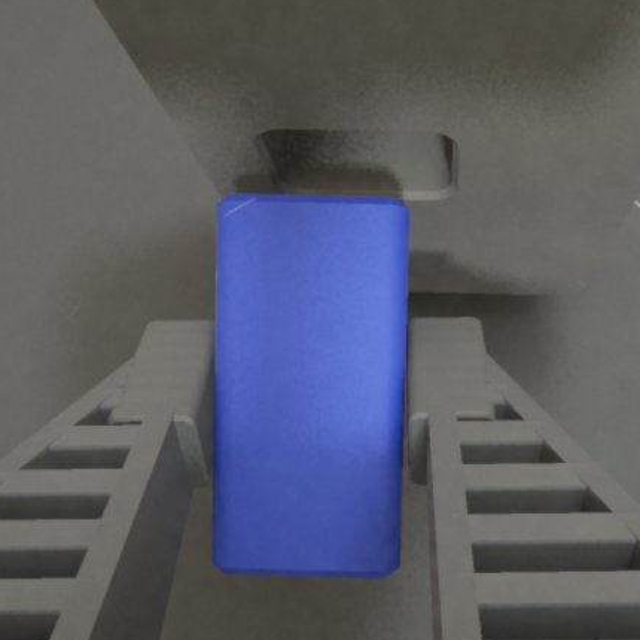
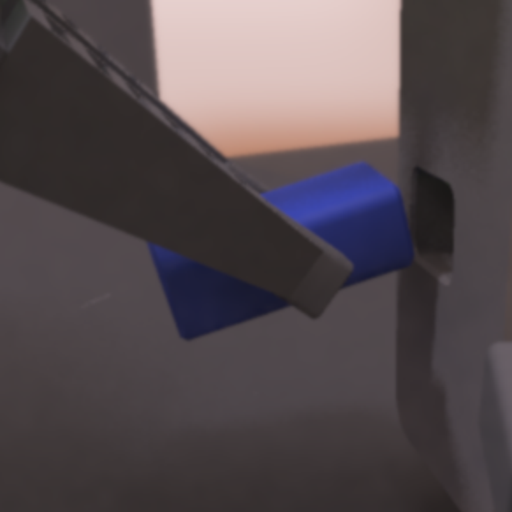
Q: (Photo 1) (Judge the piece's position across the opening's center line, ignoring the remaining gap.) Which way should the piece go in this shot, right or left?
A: It should go right.
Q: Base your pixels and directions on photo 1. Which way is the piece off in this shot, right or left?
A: It's off to the left.
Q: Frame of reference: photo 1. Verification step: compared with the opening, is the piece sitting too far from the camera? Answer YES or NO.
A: NO
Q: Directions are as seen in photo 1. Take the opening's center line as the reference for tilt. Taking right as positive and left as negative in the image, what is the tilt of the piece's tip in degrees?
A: -3°
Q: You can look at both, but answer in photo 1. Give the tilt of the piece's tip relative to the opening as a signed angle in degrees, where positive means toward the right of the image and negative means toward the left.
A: -3°
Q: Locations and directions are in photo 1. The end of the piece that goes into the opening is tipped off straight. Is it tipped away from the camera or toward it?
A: toward
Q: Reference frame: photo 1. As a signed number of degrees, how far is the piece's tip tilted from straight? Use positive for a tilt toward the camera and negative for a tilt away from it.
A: +14°
